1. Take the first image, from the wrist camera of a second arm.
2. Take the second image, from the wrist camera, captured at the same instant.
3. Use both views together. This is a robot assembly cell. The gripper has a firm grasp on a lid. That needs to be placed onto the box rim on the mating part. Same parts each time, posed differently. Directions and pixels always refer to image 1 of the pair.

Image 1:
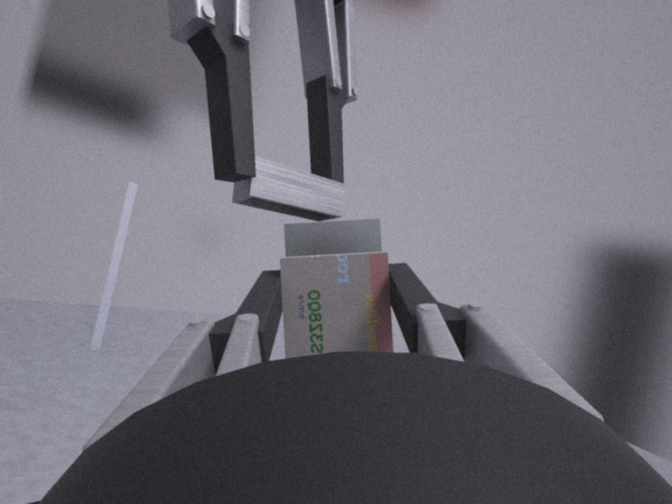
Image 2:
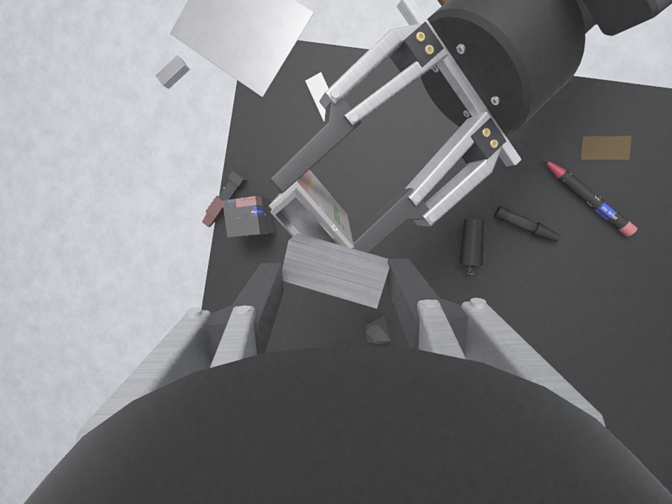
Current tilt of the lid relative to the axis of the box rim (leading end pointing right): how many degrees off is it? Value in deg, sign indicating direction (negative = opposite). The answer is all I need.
-8
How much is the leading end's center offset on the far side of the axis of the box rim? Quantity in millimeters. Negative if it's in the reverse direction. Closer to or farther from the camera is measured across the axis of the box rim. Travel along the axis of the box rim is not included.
-0.4
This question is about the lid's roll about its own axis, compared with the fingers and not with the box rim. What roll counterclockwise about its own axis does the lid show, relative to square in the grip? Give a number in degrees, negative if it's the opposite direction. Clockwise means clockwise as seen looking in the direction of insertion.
-16
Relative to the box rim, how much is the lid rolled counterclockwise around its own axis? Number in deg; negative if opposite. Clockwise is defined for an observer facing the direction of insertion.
+36
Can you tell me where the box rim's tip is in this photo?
(332, 222)
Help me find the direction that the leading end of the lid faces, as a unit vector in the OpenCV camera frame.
[-0.09, 0.99, -0.11]

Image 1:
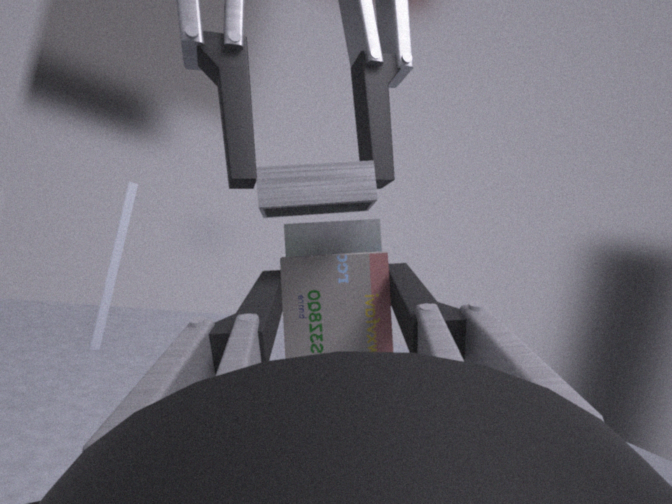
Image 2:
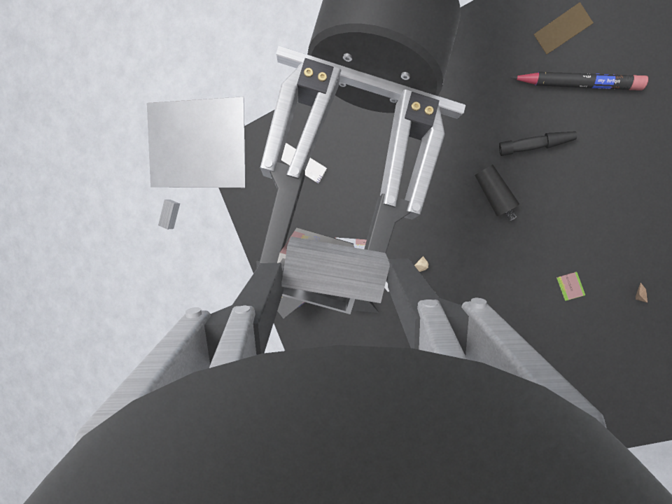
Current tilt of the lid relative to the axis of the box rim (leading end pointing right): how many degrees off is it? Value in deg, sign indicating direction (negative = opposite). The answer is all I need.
+2
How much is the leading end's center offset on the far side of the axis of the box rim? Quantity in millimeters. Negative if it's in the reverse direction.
-16.5
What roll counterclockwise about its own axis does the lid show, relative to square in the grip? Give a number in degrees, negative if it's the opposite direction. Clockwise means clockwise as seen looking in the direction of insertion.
-12
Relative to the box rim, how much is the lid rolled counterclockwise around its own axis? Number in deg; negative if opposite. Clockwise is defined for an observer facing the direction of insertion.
+6
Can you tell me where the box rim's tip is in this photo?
(332, 222)
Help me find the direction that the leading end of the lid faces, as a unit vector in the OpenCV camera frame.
[0.09, 0.99, -0.10]
